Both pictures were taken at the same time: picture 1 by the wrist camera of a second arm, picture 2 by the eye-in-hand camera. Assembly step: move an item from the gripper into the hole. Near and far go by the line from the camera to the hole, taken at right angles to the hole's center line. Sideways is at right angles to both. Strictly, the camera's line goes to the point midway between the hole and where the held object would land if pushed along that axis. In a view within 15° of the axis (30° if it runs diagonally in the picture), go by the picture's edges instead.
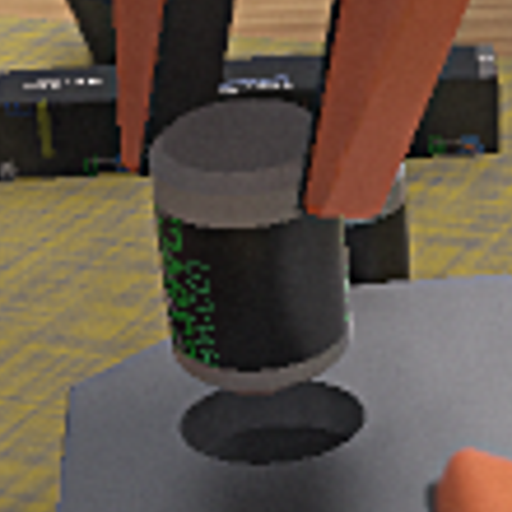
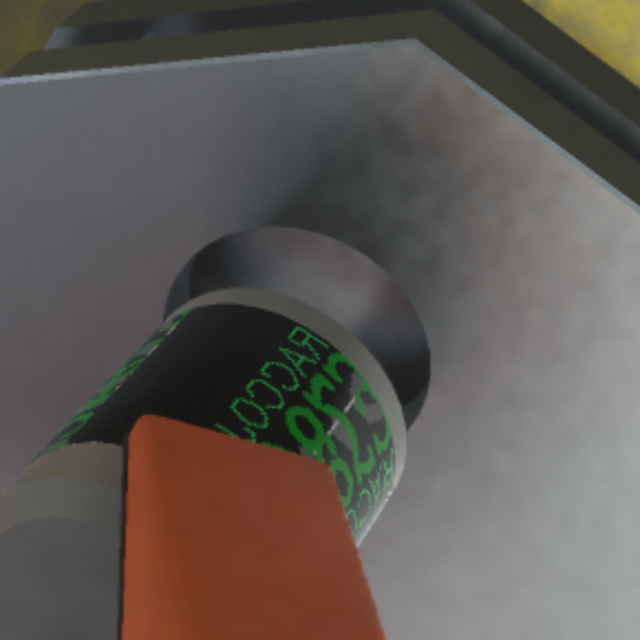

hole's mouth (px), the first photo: [272, 419]
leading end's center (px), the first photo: [262, 352]
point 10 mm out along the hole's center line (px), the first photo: [266, 352]
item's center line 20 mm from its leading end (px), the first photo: [249, 218]
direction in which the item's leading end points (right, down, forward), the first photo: [0.07, 0.78, 0.62]
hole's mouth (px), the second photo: [293, 350]
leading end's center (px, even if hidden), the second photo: [282, 400]
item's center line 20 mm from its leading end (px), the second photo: [174, 537]
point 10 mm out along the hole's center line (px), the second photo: [259, 410]
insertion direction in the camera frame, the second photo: [0.35, -0.47, 0.81]
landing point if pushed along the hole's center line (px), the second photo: [312, 345]
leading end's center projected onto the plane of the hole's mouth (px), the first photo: [268, 413]
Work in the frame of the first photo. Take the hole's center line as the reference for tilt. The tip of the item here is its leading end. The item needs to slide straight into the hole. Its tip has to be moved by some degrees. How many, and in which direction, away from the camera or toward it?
7 degrees, toward the camera.
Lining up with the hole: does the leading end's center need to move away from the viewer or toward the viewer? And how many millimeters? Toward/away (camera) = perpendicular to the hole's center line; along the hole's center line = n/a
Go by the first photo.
toward, 1.9 mm
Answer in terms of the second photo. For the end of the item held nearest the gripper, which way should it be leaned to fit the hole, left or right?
right
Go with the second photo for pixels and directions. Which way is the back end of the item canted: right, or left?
It's canted left.
